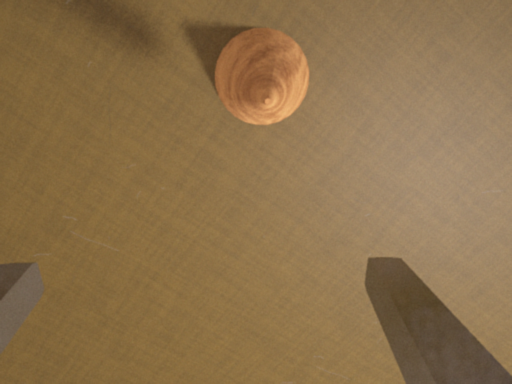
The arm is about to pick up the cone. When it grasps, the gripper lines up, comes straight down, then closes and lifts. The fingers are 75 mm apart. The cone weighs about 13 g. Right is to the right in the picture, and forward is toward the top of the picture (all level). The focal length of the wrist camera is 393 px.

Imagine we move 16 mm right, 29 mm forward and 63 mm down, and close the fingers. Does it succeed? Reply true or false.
true

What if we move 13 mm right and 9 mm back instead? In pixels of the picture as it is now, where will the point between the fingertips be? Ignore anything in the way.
(259, 304)

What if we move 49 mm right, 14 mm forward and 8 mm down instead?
(409, 201)

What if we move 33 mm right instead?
(349, 270)

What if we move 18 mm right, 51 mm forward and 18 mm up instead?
(306, 46)
